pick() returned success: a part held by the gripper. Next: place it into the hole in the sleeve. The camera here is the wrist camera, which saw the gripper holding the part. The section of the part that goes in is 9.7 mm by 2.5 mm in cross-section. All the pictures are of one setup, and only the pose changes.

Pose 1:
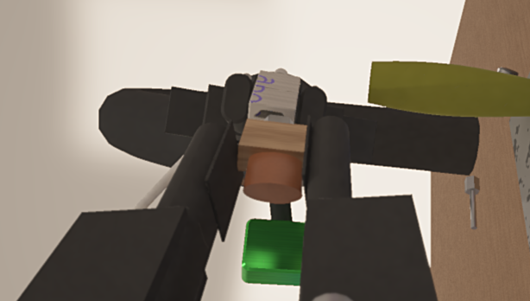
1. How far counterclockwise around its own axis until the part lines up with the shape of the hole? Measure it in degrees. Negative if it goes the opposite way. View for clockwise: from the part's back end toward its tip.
-0.8

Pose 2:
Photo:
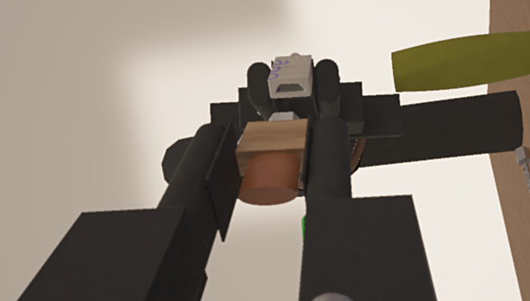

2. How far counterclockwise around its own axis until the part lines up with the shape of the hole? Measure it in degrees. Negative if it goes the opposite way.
0.0

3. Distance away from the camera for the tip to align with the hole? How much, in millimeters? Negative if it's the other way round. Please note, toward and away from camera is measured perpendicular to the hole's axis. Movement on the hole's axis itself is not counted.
0.0

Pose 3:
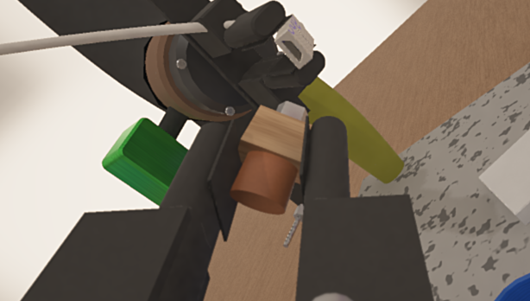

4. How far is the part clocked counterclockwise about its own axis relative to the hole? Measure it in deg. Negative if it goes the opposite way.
30.3

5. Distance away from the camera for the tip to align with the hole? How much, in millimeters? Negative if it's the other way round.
-2.8

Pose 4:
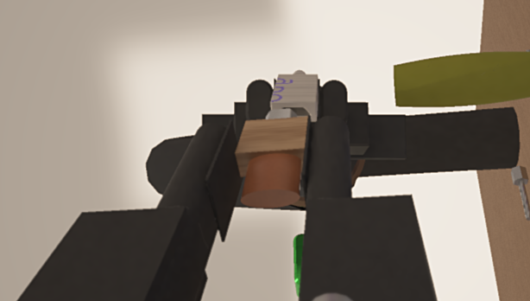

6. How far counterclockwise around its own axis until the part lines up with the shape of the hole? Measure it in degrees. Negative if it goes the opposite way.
-3.2

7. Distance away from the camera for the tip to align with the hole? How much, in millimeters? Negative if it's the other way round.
0.4

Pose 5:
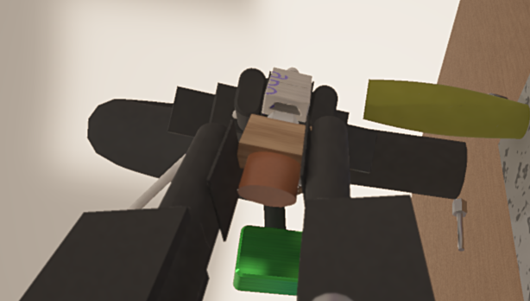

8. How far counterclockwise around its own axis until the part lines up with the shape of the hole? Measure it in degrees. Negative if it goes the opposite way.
0.0

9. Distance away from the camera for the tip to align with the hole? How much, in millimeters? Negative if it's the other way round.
-0.2

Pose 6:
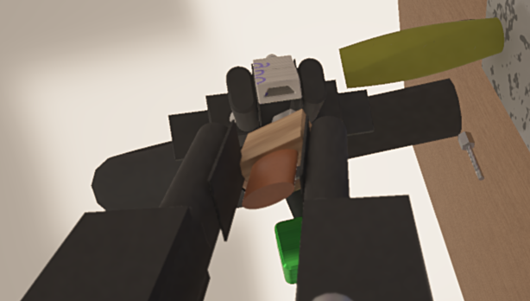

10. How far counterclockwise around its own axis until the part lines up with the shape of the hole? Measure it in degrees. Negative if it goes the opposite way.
-22.9

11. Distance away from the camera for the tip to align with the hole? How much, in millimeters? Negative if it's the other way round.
-2.7

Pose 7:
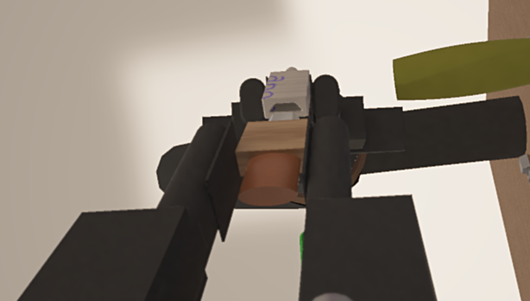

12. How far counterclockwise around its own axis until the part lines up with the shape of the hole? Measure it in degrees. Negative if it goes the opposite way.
0.0

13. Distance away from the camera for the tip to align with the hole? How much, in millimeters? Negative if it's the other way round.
0.2

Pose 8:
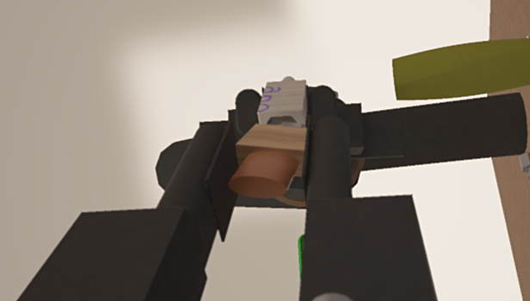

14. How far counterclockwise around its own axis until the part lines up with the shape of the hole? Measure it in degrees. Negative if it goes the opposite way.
5.7
